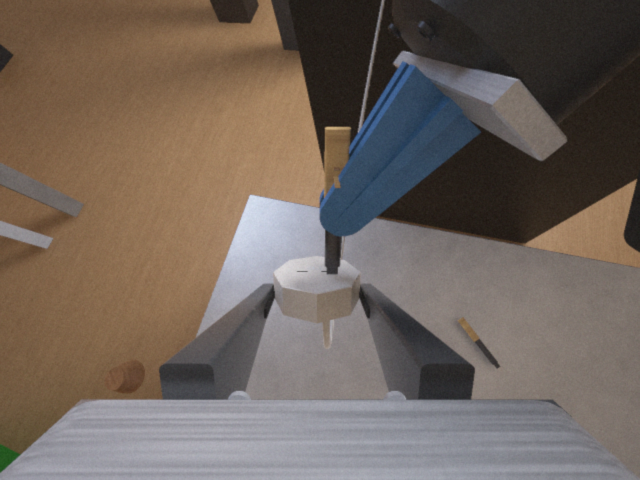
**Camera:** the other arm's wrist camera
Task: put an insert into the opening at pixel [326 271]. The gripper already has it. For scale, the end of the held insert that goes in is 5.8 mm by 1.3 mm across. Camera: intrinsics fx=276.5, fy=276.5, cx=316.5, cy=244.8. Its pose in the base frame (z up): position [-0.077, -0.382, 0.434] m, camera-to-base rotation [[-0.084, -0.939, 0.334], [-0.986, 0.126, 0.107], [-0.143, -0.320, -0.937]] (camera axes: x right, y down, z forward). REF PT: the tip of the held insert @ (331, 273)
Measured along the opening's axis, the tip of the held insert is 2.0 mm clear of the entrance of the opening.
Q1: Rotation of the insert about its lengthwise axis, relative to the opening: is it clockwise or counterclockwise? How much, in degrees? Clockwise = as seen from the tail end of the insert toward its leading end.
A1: Unclear from this view: somewhere between 10.0° clockwise and 31.0° counterclockwise. I'd look again from closer, or from another side.
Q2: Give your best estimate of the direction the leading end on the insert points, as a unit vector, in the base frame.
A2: [-0.54, 0.16, -0.83]
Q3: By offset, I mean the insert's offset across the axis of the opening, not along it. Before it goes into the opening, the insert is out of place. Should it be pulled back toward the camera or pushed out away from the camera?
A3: Pushed out
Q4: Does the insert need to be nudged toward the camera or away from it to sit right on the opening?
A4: Away from it
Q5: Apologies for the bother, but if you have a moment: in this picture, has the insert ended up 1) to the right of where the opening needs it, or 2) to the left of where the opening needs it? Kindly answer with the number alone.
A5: 1
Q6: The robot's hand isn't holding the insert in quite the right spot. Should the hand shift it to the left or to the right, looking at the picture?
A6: It should shift it to the left.
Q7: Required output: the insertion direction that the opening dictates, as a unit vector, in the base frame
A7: [-0.78, 0.15, -0.61]
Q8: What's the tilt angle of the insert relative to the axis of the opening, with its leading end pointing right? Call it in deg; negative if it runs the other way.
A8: -0.7
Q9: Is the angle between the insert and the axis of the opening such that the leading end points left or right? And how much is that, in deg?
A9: left, 0.7°
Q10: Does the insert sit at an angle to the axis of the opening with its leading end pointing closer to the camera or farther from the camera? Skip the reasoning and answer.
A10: farther
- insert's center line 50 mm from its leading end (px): (335, 182)
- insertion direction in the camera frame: [0.00, 0.94, 0.33]
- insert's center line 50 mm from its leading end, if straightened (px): (333, 172)
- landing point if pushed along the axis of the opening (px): (331, 277)
